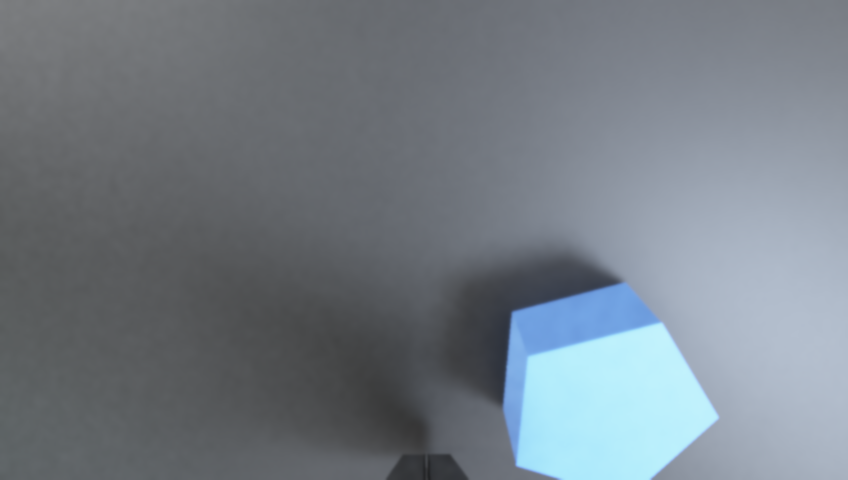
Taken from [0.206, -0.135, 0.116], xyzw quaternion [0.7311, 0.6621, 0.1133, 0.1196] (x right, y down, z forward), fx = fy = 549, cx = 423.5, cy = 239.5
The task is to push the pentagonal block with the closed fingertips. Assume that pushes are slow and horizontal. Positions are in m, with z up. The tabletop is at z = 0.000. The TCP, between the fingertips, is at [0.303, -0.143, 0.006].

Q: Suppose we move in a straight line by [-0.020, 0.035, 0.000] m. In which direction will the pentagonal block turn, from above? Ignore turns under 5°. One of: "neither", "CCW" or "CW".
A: neither
